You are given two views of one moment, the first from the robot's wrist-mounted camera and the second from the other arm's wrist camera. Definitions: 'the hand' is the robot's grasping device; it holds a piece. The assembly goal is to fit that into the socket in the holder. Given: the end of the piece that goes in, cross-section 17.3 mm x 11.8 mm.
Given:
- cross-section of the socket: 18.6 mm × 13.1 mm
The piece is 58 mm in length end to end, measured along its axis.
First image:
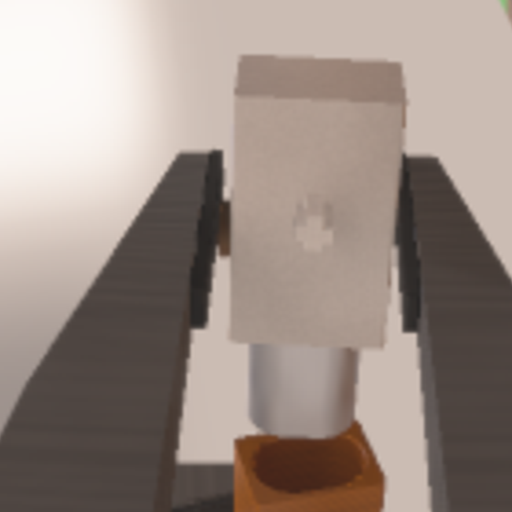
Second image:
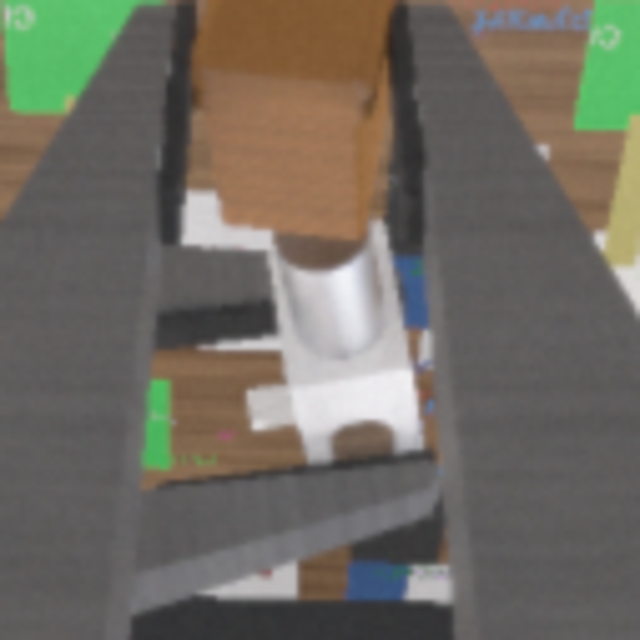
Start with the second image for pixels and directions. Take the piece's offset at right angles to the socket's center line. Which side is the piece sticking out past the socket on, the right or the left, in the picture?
right

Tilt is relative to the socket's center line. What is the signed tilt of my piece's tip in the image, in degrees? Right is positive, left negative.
-5°

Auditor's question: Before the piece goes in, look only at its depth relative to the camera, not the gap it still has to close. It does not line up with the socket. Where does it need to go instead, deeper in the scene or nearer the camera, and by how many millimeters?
Deeper in the scene, 1.8 mm

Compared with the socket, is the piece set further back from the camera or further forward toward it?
Further forward

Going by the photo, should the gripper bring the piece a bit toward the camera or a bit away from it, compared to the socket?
A bit away from the camera, 1.8 mm.
